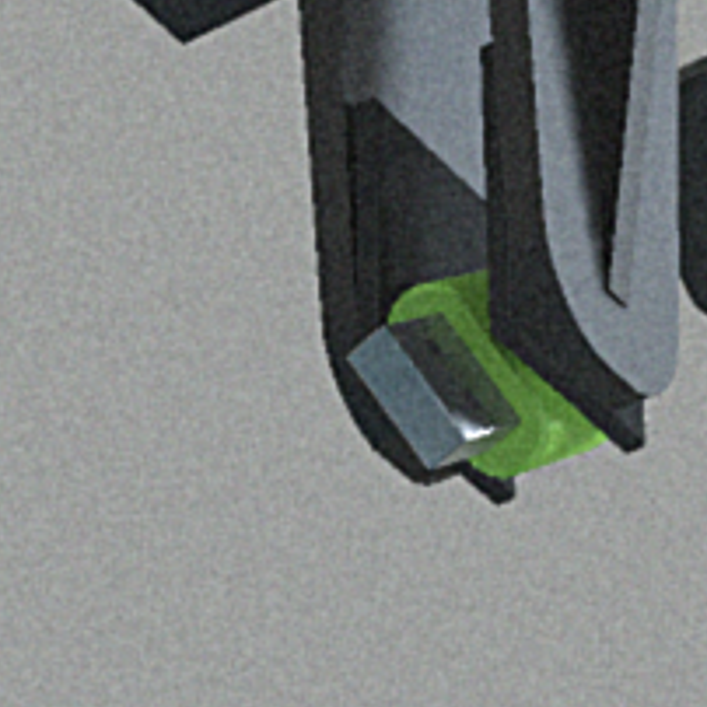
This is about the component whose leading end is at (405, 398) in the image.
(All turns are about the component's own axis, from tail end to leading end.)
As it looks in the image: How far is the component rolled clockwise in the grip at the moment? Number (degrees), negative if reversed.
-16
